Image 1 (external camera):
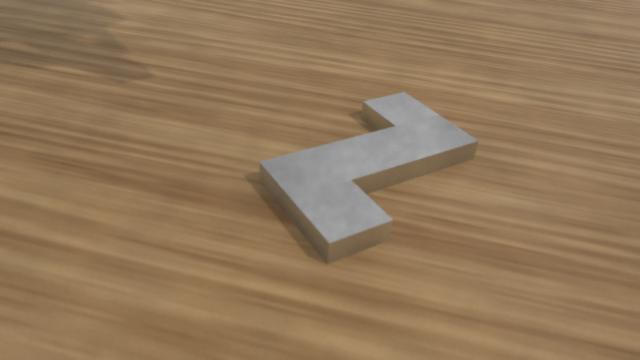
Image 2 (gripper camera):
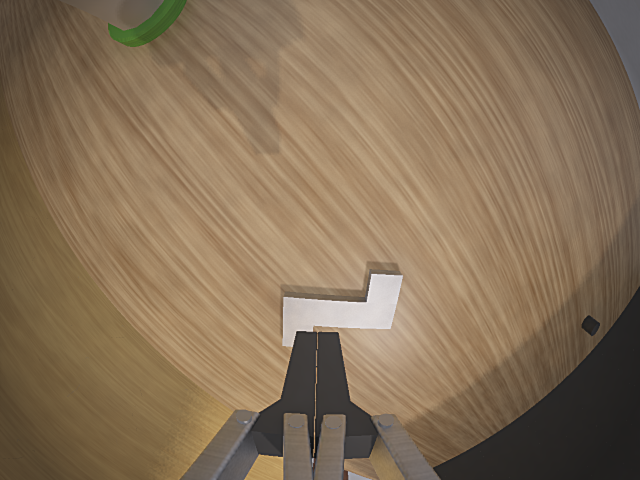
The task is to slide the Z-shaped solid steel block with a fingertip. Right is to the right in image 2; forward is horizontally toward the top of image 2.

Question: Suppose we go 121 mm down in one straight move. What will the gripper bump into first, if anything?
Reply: The table
